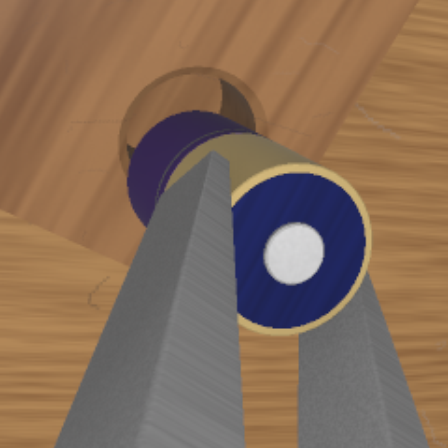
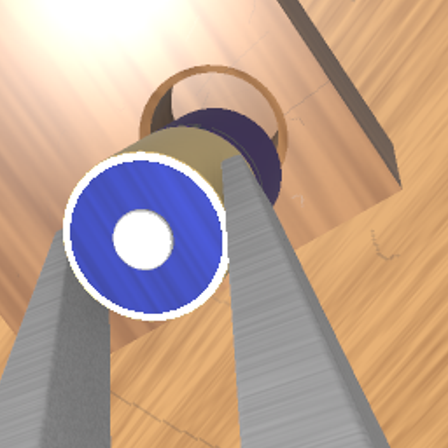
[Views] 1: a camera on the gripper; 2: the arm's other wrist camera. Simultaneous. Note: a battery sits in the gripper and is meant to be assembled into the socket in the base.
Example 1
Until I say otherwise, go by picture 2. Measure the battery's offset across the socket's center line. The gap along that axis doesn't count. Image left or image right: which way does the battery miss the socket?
Image right
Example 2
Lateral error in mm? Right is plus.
3.2 mm
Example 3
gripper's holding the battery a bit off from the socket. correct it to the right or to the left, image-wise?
to the left
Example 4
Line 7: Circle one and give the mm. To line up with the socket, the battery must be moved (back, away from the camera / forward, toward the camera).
Forward, toward the camera, 3.0 mm
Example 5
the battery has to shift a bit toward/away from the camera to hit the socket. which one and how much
toward, 3.0 mm
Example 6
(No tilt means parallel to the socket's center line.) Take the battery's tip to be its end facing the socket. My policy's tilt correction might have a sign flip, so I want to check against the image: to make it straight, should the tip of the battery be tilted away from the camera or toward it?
The tip should be tilted toward the camera.
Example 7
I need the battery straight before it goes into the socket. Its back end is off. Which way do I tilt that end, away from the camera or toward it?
Away from the camera.
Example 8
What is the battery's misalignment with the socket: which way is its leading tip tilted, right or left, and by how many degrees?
Right, 8 degrees
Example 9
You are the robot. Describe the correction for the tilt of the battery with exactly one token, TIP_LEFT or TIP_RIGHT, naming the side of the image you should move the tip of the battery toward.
TIP_LEFT
